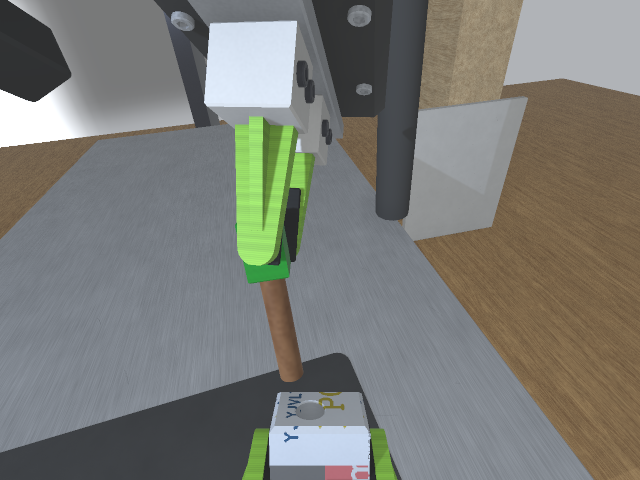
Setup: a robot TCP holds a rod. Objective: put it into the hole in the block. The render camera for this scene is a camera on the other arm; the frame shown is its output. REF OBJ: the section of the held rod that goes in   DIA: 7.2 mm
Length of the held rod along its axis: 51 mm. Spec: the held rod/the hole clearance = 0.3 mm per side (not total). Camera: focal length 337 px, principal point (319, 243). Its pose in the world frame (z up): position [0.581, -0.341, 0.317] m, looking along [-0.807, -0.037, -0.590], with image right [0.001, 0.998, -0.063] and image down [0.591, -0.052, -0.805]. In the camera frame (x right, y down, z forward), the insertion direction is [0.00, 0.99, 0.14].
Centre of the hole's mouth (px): (310, 409)
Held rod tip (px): (291, 373)
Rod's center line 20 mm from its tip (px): (280, 317)
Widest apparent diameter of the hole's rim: 28 px
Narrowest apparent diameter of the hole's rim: 18 px
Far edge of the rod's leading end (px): (291, 366)
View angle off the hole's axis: 56 deg
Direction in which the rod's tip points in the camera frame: [0.15, 0.94, 0.30]
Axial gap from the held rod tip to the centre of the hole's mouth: 3.7 mm
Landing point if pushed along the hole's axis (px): (292, 385)
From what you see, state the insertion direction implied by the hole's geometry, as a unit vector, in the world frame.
[0.47, -0.06, -0.88]
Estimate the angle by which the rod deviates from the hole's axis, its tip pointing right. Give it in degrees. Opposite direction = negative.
9
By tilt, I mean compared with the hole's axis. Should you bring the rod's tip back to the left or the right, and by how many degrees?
The left, 9°
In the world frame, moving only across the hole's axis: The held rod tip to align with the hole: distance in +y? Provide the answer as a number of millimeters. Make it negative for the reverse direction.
6.3
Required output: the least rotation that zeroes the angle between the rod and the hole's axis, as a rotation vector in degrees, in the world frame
[-8, -10, -3]
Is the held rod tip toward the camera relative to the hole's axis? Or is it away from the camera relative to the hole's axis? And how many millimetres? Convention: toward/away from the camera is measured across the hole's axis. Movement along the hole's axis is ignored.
Away, 12.5 mm
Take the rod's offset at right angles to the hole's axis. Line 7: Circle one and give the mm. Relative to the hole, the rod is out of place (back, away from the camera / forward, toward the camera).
Back, away from the camera, 12.5 mm
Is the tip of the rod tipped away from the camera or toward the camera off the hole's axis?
Away
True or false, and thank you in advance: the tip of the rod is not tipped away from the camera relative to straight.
False
